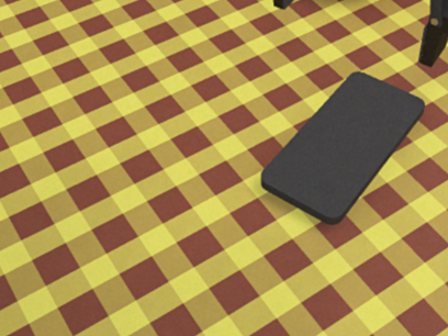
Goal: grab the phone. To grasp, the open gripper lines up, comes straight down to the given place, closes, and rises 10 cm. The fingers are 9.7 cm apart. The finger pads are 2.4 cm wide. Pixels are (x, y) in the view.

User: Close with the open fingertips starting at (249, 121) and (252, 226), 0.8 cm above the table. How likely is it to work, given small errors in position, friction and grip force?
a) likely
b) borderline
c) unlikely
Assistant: c
